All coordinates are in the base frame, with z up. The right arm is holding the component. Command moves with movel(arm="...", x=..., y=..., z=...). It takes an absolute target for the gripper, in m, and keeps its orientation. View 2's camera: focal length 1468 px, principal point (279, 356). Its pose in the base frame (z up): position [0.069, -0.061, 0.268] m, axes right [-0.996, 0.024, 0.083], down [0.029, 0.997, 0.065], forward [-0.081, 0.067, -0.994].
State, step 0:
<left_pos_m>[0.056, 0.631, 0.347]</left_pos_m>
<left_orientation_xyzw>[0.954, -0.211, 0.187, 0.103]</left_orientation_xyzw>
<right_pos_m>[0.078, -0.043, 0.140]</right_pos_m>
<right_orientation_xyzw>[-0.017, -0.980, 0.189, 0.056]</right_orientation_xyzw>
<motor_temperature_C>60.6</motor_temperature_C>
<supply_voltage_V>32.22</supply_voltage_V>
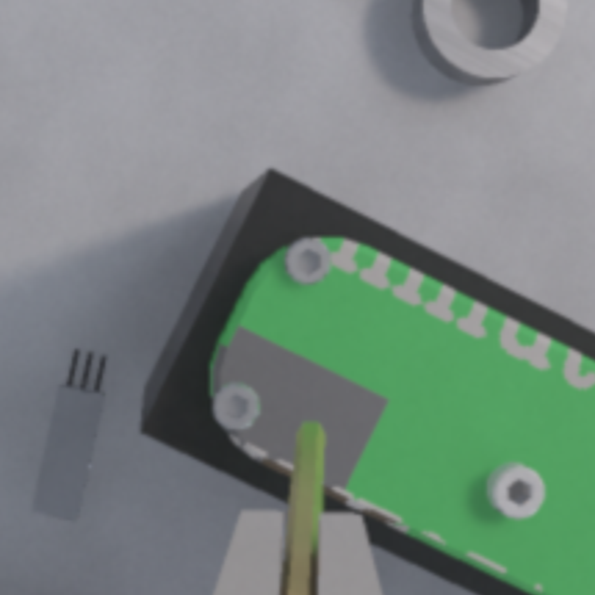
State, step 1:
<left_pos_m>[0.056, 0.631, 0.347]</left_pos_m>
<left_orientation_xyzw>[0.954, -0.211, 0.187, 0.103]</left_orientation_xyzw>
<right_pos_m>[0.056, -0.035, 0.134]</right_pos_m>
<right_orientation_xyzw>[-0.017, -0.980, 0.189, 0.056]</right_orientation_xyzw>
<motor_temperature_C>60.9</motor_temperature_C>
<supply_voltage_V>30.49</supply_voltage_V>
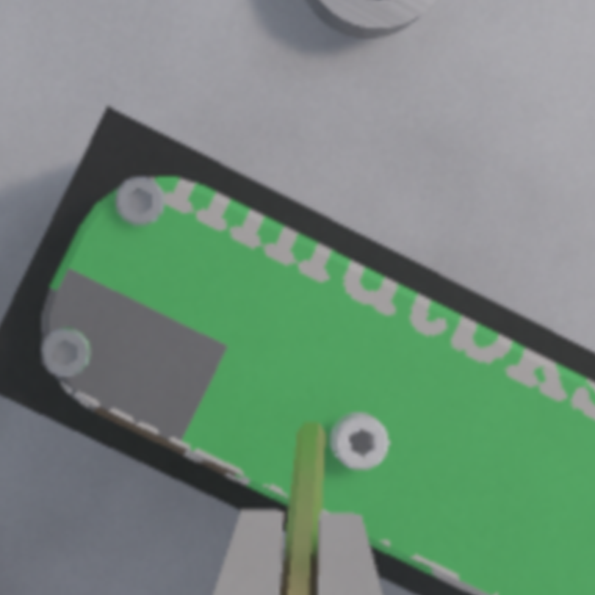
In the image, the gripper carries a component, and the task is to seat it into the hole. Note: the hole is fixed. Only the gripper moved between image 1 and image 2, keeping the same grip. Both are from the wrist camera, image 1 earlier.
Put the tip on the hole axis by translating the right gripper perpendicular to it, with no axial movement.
movel(arm="right", x=0.048, y=-0.032, z=0.134)
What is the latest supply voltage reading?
30.49 V
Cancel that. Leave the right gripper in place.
movel(arm="right", x=0.056, y=-0.035, z=0.134)
